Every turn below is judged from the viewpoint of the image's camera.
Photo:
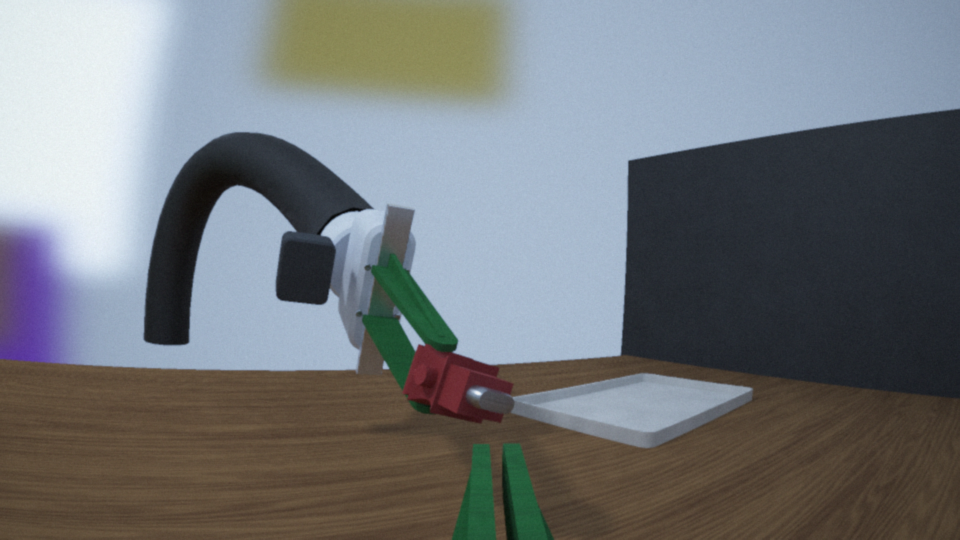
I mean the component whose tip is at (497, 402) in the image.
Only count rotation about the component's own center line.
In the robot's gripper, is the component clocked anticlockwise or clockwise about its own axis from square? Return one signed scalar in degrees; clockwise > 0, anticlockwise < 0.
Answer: 16.4
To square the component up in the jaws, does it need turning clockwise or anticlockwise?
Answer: Anticlockwise
